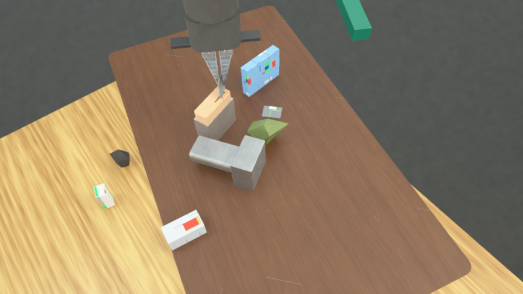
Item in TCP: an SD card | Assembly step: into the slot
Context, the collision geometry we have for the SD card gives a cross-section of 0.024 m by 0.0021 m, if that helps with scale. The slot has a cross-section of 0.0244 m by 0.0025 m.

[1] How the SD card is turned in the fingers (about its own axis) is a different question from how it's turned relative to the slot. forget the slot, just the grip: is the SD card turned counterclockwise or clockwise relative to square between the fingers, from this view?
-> clockwise

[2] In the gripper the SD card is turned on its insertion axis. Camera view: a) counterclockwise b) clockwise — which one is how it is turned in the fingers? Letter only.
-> b

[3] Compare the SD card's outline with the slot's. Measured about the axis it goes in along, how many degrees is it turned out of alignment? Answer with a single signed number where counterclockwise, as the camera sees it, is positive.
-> +24 degrees

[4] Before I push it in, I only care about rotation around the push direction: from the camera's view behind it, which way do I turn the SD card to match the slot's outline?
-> Clockwise

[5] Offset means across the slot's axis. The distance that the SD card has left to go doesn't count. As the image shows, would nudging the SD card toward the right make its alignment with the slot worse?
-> Yes

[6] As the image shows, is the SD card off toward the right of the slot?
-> Yes

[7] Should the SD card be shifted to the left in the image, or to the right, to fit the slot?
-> It should be shifted to the left.

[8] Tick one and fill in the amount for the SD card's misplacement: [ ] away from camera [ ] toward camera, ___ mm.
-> Away from camera, 6.7 mm
